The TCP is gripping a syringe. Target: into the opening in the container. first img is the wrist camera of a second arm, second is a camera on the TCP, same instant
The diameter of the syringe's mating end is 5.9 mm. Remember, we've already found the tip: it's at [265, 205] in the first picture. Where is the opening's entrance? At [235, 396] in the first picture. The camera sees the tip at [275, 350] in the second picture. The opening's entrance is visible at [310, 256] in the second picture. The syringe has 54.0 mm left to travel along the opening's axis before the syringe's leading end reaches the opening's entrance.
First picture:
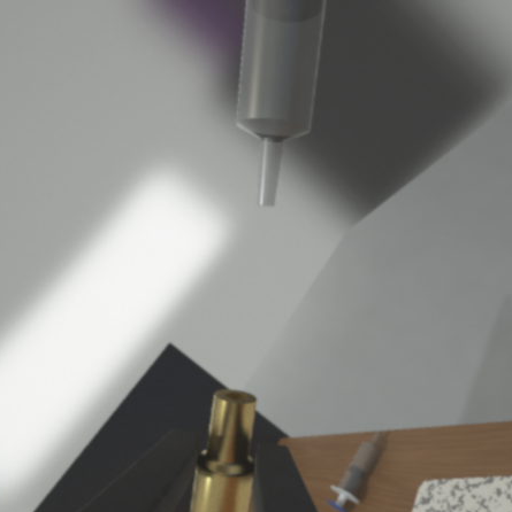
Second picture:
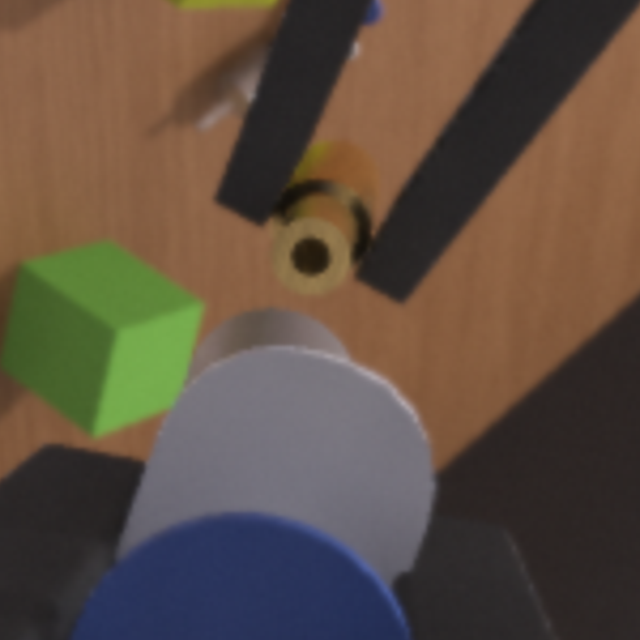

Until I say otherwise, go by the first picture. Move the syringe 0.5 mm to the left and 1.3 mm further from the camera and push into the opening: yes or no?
No. Swing the syringe's back end 3° to the right and 5° further from the camera, pivoting on its tip. Then make that move, and push it straight in.

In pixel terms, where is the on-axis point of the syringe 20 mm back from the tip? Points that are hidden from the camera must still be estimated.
[273, 125]

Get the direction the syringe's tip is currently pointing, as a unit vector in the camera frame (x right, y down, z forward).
[-0.10, 0.97, 0.23]

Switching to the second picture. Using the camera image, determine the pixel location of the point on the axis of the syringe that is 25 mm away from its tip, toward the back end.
[269, 407]

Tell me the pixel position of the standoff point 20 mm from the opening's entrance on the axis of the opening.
[299, 290]

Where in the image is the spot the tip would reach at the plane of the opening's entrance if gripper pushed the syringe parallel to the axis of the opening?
[311, 247]

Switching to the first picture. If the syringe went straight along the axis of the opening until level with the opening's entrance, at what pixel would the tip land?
[237, 397]
